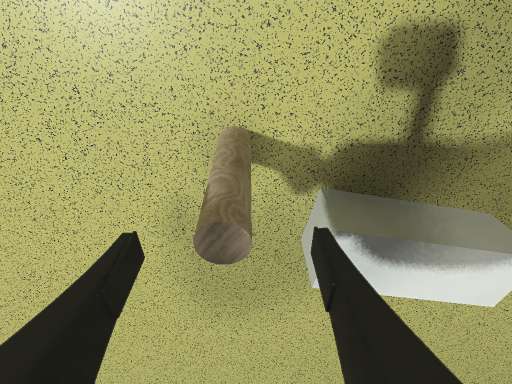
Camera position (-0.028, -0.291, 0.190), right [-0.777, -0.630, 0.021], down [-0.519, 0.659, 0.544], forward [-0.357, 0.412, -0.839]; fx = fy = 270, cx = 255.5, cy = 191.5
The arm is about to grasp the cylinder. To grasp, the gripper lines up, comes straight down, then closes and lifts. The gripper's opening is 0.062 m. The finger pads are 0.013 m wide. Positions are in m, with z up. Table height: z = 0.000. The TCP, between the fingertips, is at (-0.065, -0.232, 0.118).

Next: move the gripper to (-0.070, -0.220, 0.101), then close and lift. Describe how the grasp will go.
It's held firmly, and lifts cleanly.

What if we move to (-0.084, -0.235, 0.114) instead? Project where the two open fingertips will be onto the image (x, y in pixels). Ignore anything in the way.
(194, 254) and (350, 250)

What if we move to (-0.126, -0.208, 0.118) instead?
(236, 331) and (365, 327)
